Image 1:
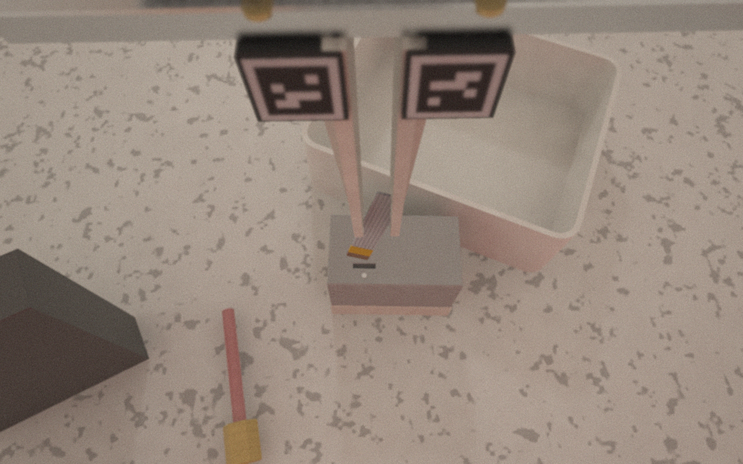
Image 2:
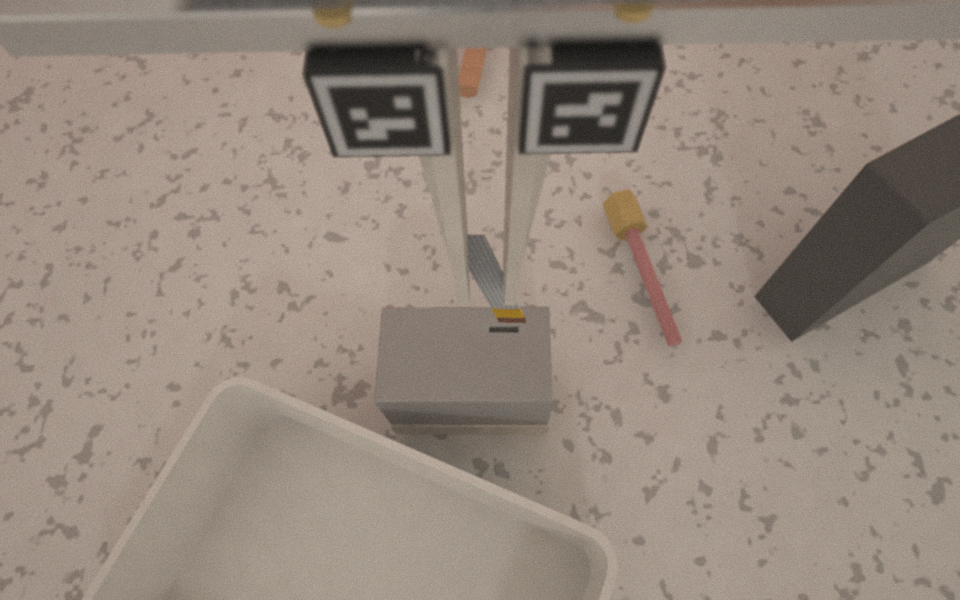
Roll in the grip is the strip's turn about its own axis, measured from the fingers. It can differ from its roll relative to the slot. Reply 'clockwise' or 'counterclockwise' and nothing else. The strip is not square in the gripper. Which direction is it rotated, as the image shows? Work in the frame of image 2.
clockwise

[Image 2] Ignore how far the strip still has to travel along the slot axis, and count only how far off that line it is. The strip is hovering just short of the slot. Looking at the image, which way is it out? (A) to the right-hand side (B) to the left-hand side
A

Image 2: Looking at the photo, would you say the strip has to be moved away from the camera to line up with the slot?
Yes

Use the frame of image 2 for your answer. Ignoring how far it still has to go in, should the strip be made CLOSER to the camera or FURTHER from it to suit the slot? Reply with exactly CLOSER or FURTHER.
FURTHER

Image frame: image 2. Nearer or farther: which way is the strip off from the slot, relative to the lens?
Nearer

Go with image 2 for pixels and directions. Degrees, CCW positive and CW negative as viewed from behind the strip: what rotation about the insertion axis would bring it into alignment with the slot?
7.0°

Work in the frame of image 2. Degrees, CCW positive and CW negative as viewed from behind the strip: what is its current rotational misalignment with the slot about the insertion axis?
-7.0°

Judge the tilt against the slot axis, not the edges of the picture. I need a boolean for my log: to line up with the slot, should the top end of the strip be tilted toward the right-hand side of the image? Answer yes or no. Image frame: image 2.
yes

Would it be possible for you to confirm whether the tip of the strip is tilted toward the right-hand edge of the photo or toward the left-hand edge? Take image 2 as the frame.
It is tilted toward the right-hand edge.

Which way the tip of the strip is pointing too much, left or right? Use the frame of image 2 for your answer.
It points too much to the right.
